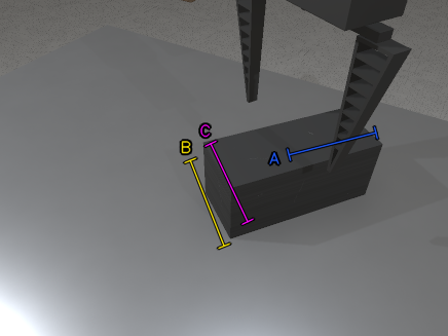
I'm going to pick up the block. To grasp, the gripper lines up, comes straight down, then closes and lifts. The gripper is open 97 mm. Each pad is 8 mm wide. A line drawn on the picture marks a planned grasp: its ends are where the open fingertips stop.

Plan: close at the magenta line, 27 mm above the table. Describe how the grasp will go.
It's held firmly, and lifts cleanly.
